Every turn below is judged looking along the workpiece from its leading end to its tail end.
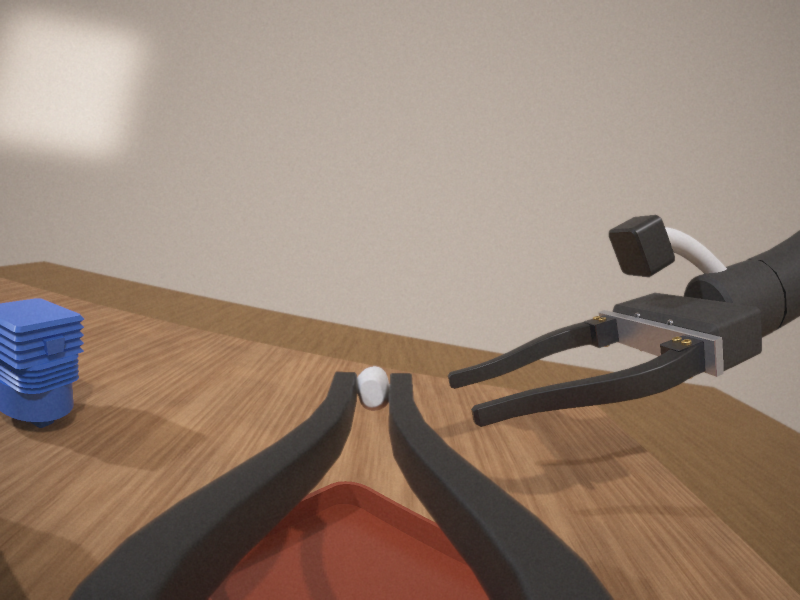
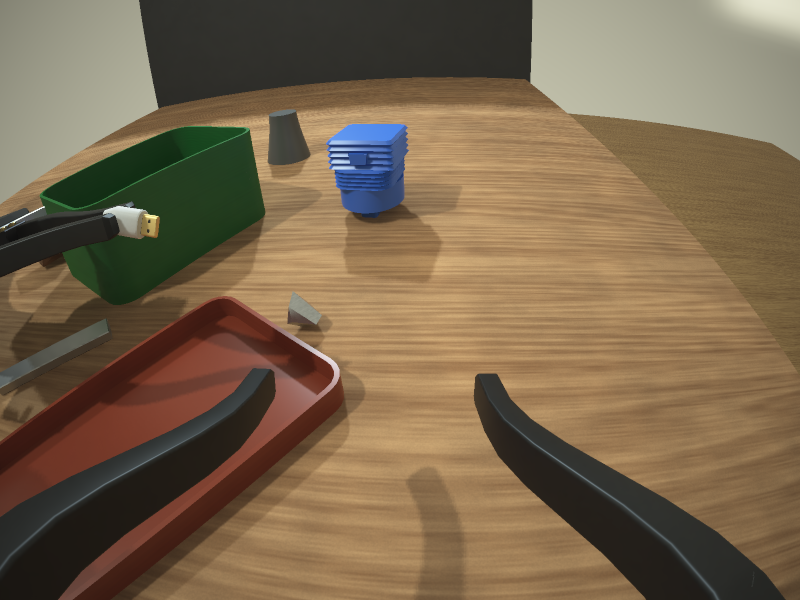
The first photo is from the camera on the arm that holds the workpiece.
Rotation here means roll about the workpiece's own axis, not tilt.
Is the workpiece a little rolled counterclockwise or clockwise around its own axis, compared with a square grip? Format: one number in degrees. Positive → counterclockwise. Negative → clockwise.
-15.8
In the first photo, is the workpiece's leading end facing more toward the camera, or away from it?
away
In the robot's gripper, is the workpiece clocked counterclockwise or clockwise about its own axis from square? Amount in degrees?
clockwise, 15.8°
